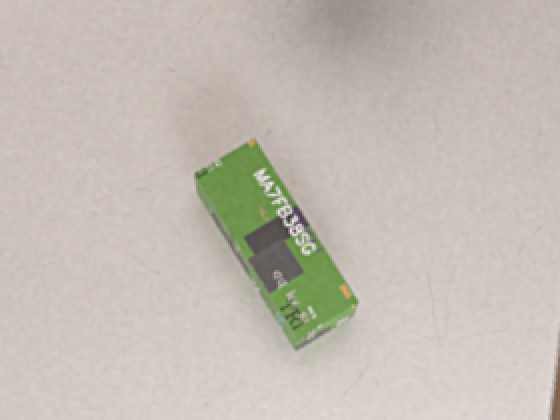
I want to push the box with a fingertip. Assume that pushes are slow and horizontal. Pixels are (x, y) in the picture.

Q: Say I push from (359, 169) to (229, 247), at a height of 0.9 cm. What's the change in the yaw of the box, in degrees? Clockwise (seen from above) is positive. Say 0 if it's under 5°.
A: -47
